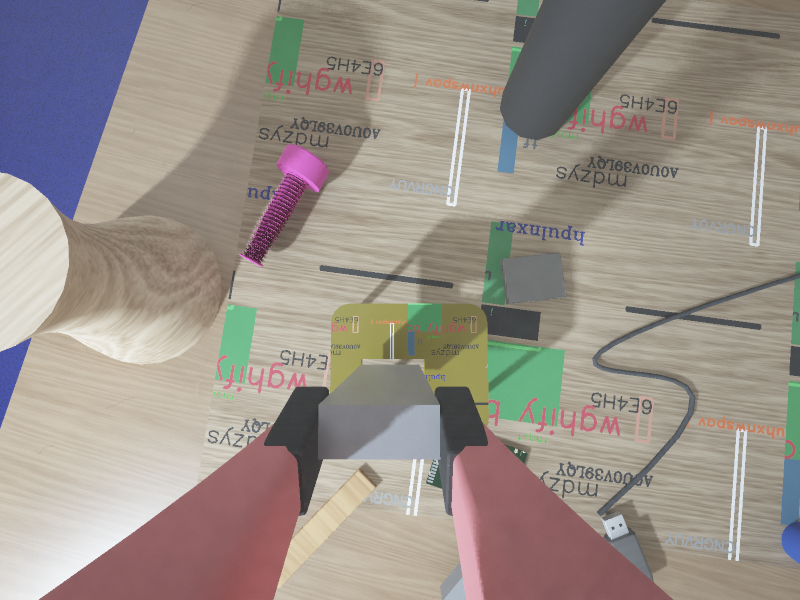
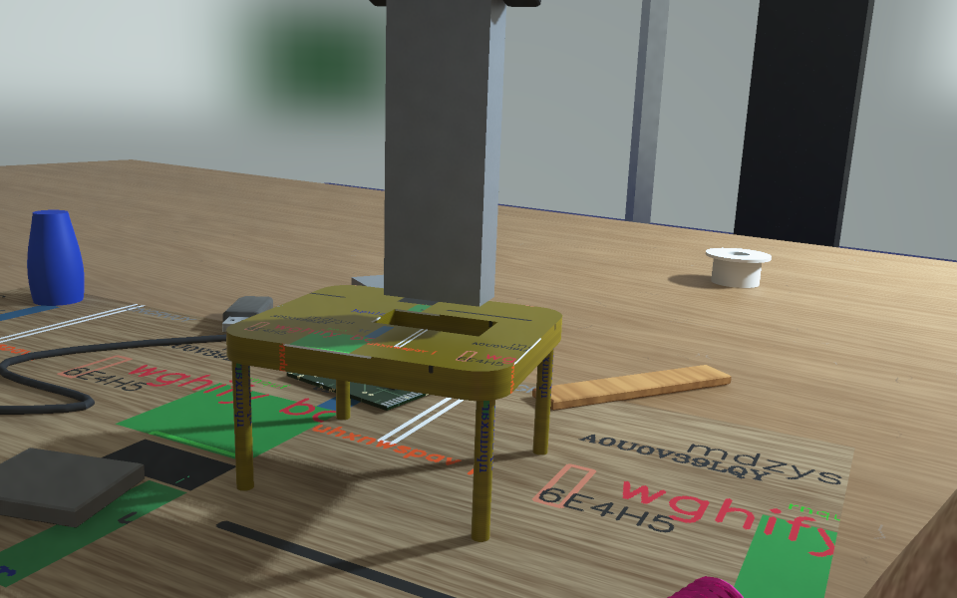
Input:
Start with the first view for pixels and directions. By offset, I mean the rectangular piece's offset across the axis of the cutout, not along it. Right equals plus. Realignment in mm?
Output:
1 mm
